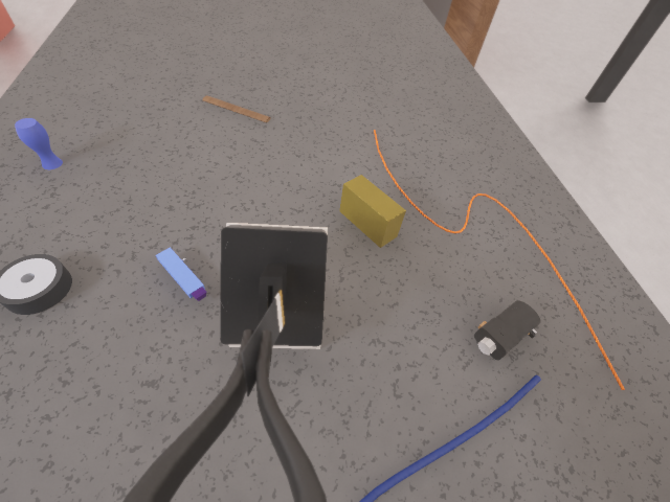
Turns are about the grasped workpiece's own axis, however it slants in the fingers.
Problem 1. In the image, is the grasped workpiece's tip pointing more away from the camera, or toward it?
away
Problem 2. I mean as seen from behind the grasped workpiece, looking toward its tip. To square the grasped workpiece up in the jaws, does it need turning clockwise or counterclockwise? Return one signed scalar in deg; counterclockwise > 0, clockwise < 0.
-6
